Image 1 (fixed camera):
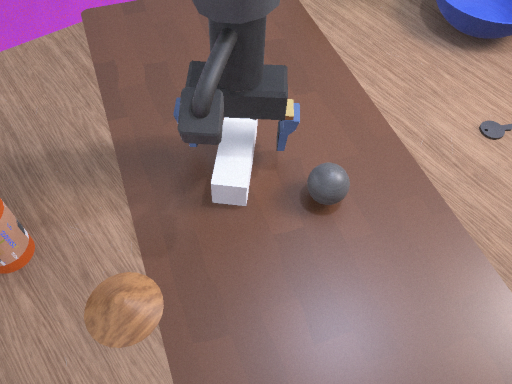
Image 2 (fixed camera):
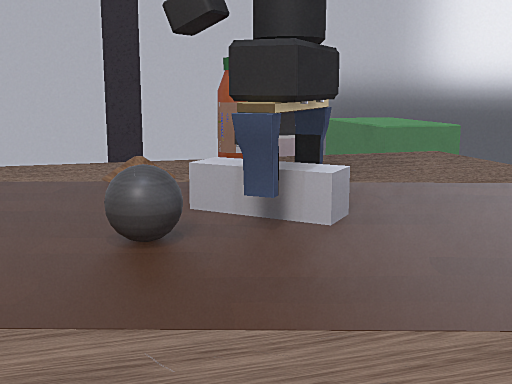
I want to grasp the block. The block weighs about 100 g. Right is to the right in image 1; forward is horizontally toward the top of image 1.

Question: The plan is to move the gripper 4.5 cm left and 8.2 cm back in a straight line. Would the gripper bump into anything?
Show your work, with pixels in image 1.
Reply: Path of the gripper's tip: (237, 142) to (188, 206)
Height above the table: 2.0 cm to 2.0 cm
After 6.1 cm, a finger hits the block at (249, 169).
Answer: Yes.
